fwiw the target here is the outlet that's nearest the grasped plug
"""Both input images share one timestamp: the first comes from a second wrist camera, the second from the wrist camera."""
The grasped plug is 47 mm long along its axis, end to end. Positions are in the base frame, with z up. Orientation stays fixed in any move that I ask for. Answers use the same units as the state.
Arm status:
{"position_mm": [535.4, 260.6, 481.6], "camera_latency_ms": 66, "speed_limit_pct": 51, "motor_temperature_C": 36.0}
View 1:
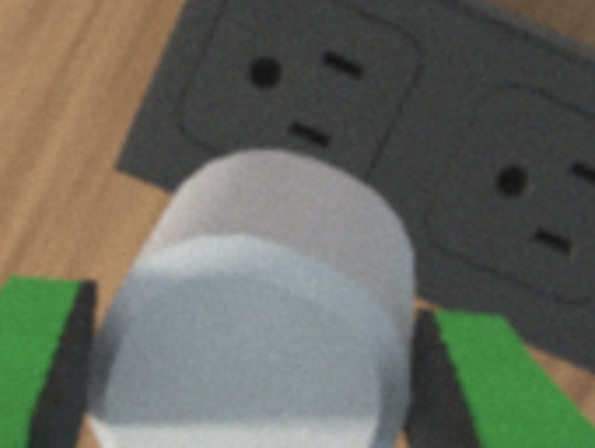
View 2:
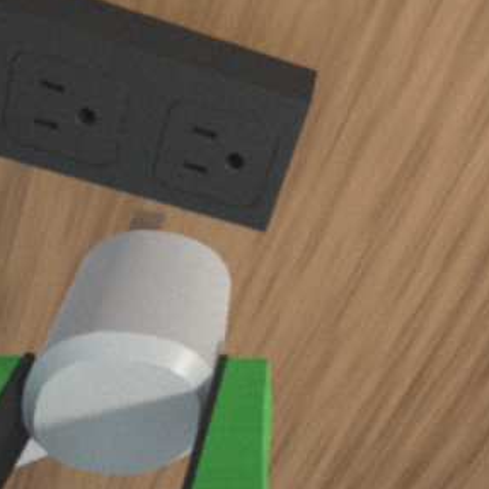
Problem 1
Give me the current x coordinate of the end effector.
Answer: 535.4
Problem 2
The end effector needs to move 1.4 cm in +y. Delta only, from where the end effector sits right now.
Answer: [0.0, 14.0, 0.0]
